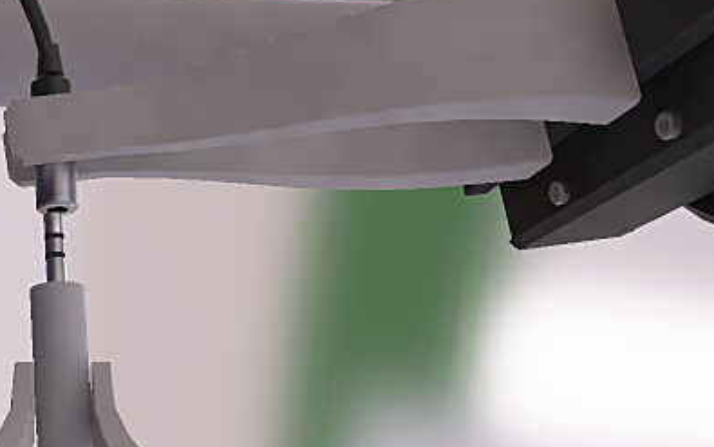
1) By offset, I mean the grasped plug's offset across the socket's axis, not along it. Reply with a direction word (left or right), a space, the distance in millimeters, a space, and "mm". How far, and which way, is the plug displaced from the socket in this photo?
left 0.8 mm
